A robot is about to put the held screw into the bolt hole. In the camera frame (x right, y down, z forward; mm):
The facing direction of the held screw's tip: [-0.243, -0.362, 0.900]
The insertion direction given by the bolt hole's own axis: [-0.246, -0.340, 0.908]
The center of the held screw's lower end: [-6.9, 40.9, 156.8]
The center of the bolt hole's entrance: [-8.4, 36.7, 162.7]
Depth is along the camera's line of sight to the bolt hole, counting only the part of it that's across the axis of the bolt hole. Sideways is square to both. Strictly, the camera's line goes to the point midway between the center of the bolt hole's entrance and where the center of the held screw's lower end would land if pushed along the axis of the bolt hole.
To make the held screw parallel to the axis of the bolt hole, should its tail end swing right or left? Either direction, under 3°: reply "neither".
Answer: neither

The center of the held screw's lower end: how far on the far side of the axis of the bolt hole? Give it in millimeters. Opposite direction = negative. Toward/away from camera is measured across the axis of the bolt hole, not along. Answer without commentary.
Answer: 1.8

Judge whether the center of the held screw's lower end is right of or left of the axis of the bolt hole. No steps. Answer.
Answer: left

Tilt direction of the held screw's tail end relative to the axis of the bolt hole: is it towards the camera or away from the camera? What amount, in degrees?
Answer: away, 1°
